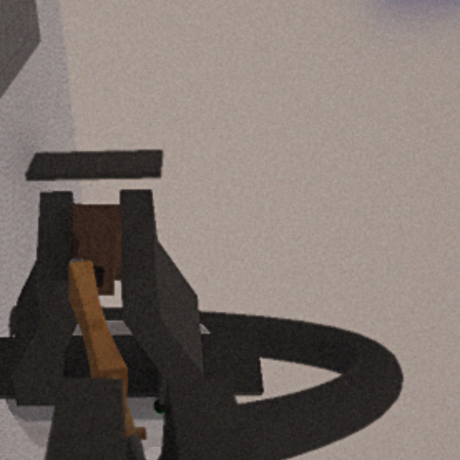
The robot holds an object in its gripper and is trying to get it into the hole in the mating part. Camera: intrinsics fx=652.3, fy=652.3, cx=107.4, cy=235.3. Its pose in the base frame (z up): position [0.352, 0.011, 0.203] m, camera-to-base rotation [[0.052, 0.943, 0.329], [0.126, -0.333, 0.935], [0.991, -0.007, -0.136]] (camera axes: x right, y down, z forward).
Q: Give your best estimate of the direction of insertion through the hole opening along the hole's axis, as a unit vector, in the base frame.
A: [-0.14, 0.98, -0.14]

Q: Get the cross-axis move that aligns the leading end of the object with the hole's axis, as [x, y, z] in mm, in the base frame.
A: [2.6, 0.9, 3.7]

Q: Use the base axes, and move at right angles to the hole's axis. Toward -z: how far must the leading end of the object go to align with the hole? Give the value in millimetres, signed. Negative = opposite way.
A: -3.7

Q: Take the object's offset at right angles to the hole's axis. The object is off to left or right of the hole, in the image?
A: Left

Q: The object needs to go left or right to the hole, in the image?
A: Right

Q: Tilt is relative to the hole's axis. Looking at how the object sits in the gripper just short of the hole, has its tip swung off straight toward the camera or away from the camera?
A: Its tip has swung 1.7° away from the camera.

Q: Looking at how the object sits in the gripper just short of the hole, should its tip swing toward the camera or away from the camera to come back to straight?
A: Its tip should swing 1.7° toward the camera.

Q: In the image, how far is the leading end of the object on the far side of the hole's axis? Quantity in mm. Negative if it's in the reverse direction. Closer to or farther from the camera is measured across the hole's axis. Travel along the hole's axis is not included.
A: -2.3

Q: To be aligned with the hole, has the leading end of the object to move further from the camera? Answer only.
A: Yes

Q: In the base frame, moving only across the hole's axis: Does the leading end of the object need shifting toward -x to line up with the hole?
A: No

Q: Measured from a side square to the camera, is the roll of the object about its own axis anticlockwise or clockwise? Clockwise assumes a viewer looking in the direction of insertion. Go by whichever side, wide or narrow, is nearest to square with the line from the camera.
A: Clockwise

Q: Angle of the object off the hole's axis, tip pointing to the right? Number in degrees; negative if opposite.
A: -9.1
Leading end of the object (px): [76, 267]
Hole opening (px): [96, 277]
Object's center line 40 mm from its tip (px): [113, 398]
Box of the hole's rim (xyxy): [88, 266, 104, 287]
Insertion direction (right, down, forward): [-0.02, -0.46, 0.89]
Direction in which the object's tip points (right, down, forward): [-0.18, -0.43, 0.89]

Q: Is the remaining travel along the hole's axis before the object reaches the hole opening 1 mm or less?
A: Yes
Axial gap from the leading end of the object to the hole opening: 0.4 mm
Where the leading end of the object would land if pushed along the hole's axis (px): [76, 266]
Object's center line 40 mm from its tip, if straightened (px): [69, 406]
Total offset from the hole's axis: 4.6 mm
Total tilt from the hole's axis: 9.2°
